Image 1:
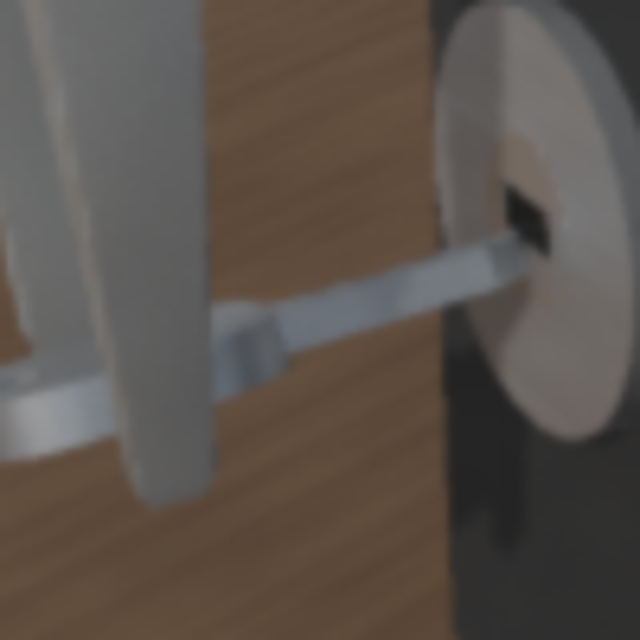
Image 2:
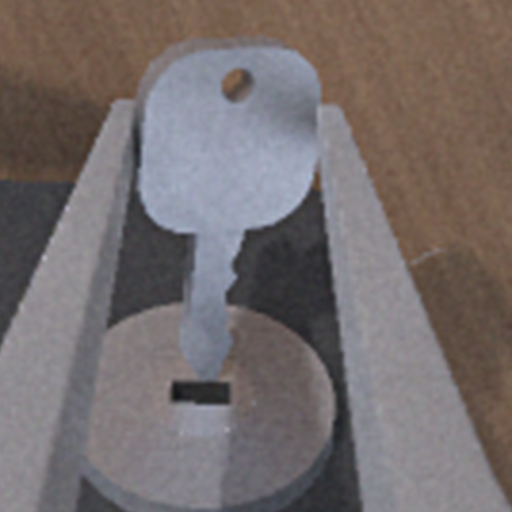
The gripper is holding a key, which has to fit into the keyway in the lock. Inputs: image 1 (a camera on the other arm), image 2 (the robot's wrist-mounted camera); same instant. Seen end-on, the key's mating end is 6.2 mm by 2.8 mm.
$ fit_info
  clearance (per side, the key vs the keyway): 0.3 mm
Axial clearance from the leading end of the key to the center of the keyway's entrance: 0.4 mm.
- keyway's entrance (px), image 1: (526, 219)
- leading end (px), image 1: (519, 253)
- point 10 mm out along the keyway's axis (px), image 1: (392, 247)
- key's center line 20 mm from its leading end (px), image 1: (245, 338)
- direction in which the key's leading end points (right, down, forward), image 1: [0.94, -0.27, 0.21]
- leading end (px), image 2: (205, 373)
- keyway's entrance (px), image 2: (201, 392)
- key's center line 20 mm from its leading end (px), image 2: (220, 208)
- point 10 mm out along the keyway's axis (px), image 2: (202, 316)
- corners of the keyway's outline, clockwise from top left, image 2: (171, 380), (231, 382), (231, 405), (169, 403)
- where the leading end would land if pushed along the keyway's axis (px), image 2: (205, 375)
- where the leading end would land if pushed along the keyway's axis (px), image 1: (524, 252)

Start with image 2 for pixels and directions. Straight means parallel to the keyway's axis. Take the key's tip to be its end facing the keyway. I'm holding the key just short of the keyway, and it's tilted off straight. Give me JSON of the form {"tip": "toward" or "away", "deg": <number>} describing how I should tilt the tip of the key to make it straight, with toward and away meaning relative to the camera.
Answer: {"tip": "away", "deg": 8}

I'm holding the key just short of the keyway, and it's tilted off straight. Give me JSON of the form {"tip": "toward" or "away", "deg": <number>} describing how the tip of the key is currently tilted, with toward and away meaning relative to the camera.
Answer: {"tip": "toward", "deg": 8}

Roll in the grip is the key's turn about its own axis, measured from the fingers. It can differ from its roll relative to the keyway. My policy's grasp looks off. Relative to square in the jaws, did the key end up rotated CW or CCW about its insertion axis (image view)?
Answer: CCW

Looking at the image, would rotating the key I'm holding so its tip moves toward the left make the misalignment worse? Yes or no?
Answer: Yes

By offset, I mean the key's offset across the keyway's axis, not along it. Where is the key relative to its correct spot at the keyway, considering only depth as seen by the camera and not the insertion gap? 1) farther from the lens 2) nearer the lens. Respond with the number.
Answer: 1

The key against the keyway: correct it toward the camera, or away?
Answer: toward the camera

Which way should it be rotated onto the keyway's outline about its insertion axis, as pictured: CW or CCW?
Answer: CW

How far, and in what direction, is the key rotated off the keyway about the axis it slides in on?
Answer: 21 degrees counterclockwise

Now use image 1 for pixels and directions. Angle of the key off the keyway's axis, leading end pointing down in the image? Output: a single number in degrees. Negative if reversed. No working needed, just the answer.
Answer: -5
